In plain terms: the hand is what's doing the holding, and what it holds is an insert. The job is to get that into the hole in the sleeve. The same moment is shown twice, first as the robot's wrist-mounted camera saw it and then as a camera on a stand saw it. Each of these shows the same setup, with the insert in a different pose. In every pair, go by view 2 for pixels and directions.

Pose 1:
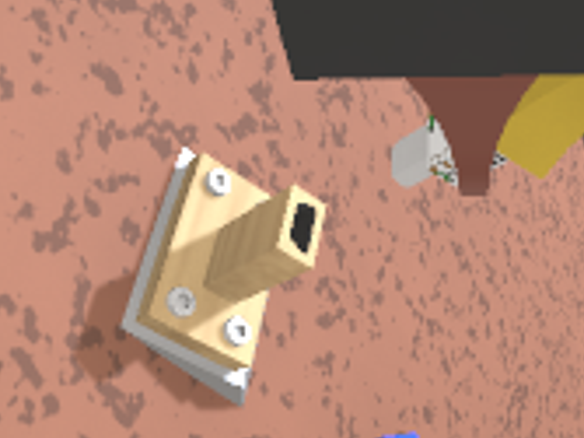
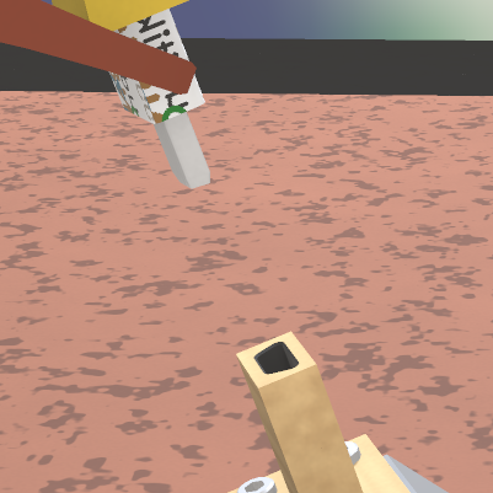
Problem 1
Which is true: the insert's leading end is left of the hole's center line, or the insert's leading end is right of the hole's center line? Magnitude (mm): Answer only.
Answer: 1.8 mm left
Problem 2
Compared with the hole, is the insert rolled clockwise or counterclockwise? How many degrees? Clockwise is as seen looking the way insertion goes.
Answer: 7.1° counterclockwise
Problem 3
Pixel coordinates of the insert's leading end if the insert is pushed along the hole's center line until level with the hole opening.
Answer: (262, 363)

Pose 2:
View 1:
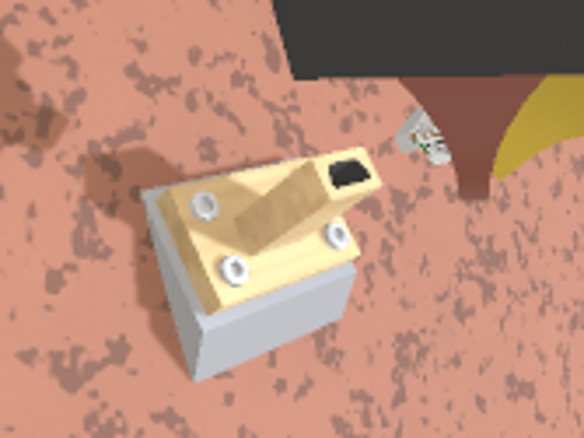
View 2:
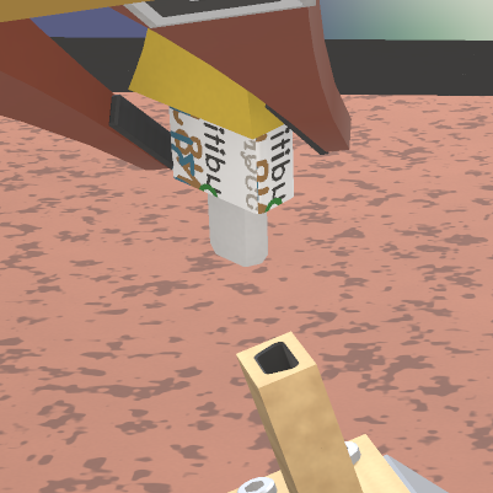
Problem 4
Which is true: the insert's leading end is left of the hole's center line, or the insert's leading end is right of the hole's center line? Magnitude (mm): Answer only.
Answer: 0.1 mm left
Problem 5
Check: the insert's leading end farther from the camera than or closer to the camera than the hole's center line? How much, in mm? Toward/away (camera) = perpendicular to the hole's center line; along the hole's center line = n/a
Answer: 0.5 mm farther
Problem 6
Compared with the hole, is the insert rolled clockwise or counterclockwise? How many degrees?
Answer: 32.3° counterclockwise
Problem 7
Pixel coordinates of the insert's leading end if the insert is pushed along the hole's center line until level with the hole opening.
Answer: (274, 357)

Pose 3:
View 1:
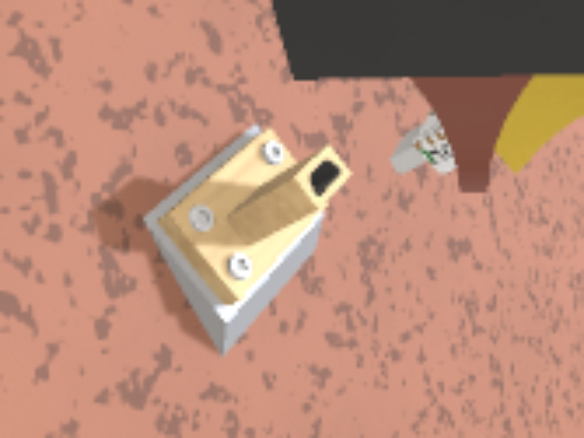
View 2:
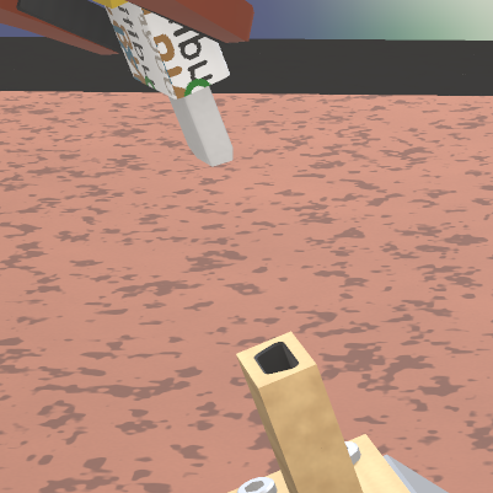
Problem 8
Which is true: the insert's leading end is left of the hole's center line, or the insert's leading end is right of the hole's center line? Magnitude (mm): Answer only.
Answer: 1.5 mm right
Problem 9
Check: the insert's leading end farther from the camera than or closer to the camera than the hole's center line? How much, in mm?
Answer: 17.0 mm closer
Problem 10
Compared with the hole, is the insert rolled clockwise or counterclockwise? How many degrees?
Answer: 9.3° counterclockwise
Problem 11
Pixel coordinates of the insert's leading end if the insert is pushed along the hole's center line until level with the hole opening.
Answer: (303, 402)

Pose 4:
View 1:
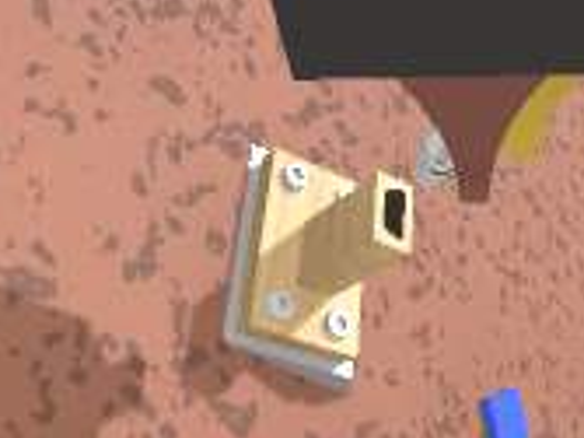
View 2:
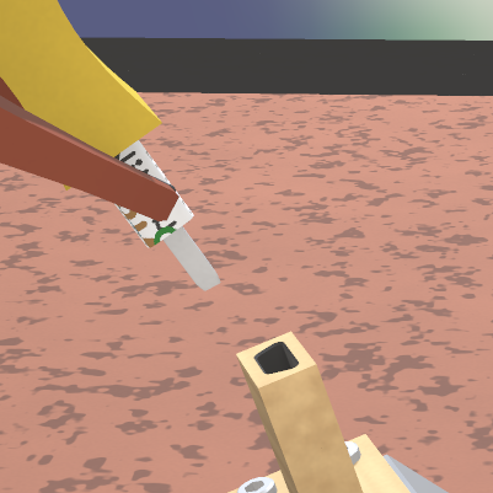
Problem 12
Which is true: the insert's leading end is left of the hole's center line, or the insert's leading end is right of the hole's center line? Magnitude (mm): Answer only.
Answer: 4.6 mm left
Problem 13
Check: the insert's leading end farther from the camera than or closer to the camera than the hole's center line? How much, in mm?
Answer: 0.0 mm
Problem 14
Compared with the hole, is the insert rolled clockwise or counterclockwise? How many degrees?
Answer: 0.0°
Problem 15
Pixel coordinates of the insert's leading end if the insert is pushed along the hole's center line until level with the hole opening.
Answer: (242, 371)
